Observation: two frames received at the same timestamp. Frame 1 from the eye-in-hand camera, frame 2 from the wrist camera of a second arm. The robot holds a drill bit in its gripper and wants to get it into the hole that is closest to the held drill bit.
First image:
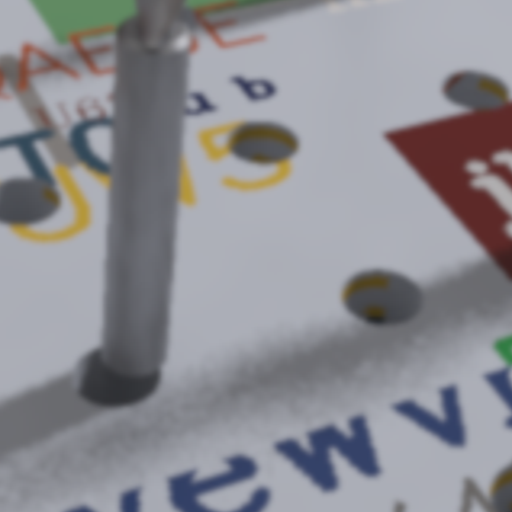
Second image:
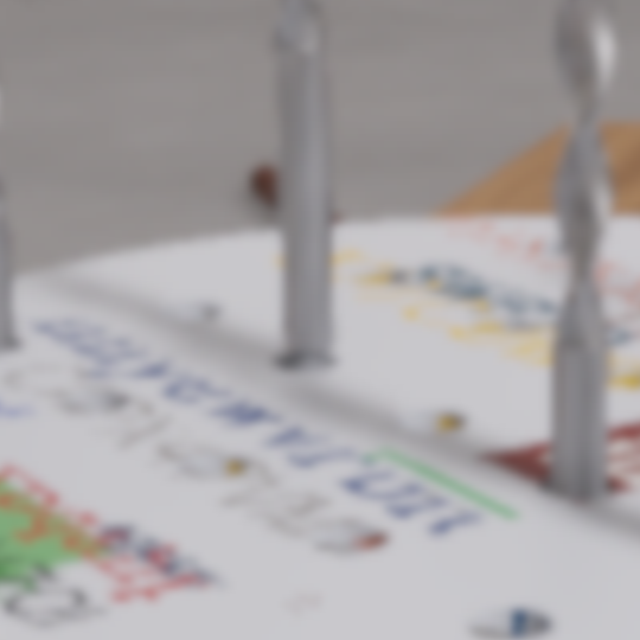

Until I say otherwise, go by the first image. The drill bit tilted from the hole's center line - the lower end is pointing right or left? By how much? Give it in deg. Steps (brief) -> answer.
Lower end at (134, 357)
20 mm back along its center line: (147, 135)
If it were straight, that would be at (134, 133)
The difference has a component of 13.2 px right
At about 15.3 px/mm, that's 13.2 / 15.3 = 0.9 mm
Its back end leans asin(0.9 / 20) = 3° that way, so its lower end points left
So: 3° left
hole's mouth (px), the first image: (116, 375)
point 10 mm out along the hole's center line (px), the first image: (116, 269)
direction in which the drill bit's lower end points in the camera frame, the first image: [-0.10, 0.85, 0.52]
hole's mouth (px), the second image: (304, 361)
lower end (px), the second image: (309, 349)
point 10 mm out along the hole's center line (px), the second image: (301, 255)
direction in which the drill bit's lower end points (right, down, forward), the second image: [0.01, 0.88, 0.48]
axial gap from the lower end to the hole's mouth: 1.4 mm
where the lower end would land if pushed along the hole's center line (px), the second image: (309, 365)
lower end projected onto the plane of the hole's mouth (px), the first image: (134, 372)
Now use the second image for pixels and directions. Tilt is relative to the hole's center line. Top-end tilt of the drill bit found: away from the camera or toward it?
The top end is tilted 3° toward the camera.
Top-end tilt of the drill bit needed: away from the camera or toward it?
The top end needs tilting 3° away from the camera.
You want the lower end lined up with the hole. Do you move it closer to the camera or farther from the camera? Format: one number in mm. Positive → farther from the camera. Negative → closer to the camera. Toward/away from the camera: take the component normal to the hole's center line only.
1.2
